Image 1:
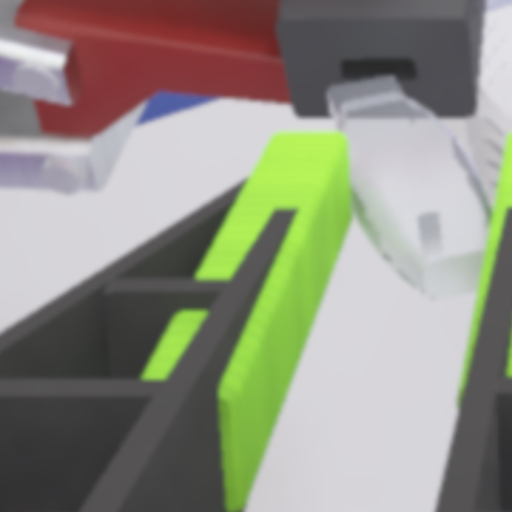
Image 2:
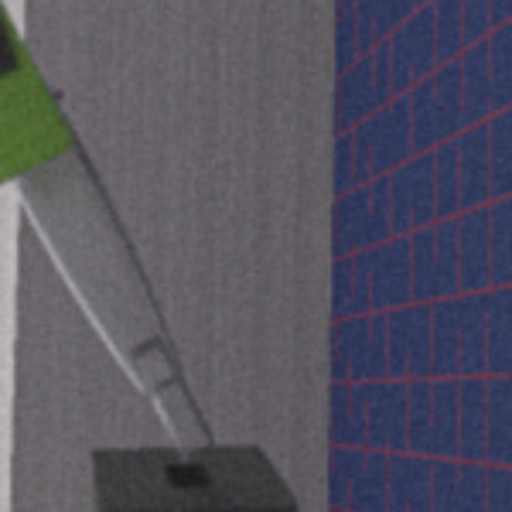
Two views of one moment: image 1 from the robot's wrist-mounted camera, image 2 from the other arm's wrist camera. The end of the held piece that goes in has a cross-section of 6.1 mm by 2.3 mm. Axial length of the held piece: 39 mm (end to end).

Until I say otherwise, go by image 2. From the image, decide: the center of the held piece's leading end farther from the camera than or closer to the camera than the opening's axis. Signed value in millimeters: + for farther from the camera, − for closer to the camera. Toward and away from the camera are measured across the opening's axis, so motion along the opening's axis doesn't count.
-1

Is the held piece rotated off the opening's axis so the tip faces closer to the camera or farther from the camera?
closer

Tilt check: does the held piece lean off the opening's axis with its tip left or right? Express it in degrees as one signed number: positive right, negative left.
28.2

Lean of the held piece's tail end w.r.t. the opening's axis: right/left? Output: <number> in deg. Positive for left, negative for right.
28.2

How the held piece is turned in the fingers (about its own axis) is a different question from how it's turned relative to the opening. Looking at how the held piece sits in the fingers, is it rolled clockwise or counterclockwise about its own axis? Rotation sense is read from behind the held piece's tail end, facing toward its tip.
counterclockwise
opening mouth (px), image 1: [378, 69]
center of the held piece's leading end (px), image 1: [361, 92]
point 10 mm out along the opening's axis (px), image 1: [366, 154]
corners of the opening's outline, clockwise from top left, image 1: [339, 58], [414, 58], [417, 80], [342, 81]
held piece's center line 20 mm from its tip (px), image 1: [405, 173]
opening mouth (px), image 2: [187, 475]
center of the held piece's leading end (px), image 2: [200, 452]
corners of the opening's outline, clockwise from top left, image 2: [162, 464], [202, 463], [214, 487], [171, 488]
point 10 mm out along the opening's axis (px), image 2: [187, 338]
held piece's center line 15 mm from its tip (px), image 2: [102, 269]
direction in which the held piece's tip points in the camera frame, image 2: [0.46, 0.87, -0.18]
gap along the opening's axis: 2 mm
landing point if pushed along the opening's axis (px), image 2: [200, 480]
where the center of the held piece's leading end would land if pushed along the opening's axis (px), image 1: [363, 75]

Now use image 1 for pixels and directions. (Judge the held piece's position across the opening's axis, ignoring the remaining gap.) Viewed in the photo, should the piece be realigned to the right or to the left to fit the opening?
Right

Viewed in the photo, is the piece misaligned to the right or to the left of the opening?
Left
